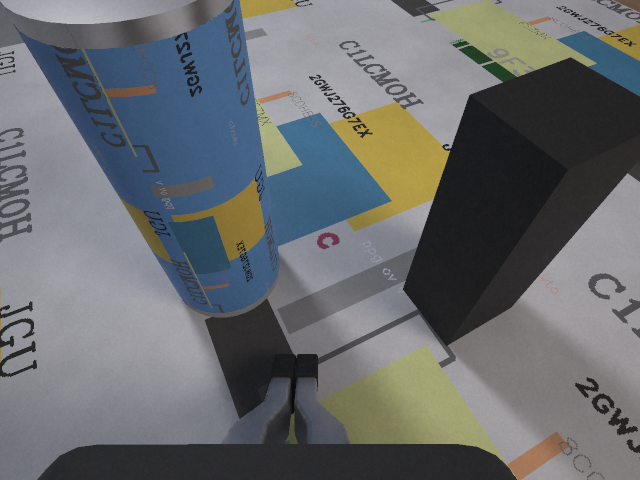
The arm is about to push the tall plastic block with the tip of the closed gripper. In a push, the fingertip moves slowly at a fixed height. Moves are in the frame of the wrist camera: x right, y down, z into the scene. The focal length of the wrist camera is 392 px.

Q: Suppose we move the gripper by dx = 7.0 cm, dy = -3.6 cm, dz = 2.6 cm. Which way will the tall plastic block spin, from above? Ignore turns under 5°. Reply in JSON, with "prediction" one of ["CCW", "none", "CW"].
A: {"prediction": "CW"}

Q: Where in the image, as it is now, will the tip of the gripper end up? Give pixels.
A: (447, 279)

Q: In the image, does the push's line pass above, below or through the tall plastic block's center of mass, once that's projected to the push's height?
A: Above it

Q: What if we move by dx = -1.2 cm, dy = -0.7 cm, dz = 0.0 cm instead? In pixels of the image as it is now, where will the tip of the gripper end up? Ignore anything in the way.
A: (266, 356)

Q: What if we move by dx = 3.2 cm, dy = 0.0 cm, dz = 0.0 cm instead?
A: (373, 372)

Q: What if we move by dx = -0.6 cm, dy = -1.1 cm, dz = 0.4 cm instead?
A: (283, 344)

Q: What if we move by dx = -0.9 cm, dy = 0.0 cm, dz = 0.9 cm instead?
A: (277, 365)

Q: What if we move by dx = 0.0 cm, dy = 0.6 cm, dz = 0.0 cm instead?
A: (296, 386)
